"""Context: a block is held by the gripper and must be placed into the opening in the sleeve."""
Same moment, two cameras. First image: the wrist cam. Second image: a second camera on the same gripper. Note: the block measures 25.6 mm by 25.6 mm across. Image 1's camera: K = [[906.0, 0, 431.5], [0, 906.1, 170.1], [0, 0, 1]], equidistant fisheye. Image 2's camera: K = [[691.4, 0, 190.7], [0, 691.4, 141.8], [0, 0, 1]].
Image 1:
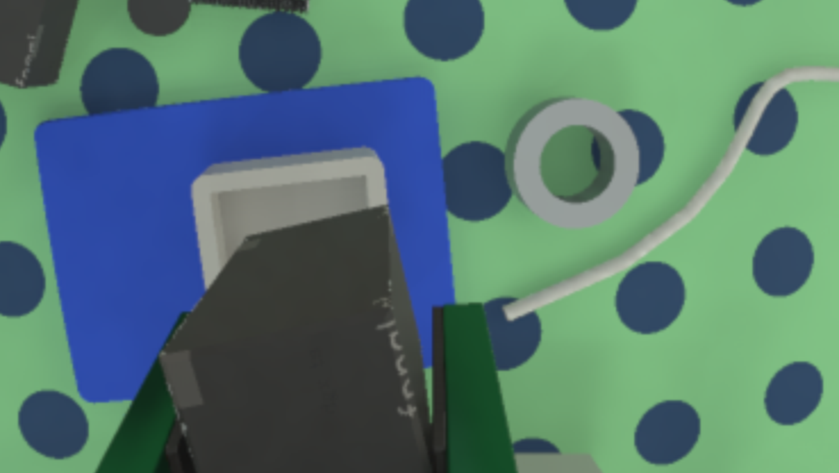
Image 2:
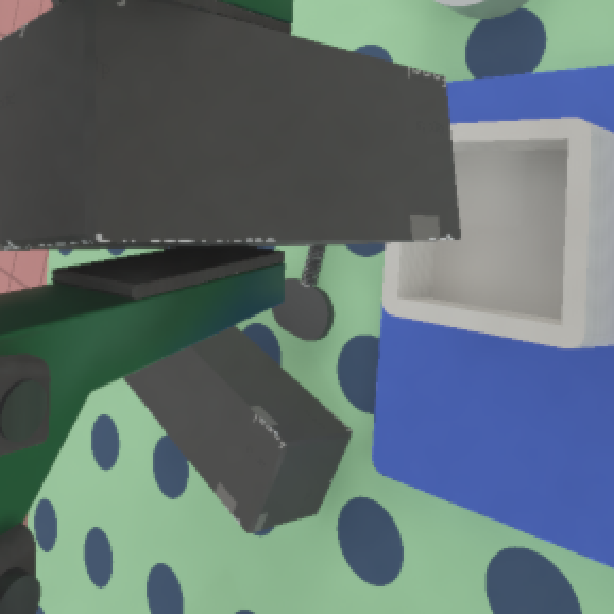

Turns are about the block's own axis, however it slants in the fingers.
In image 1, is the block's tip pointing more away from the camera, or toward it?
Away

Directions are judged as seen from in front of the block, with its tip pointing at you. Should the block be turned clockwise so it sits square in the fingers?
No

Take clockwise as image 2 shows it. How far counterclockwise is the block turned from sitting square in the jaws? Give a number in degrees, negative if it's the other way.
+9.9

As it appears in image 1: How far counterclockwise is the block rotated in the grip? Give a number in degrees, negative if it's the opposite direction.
+9.9
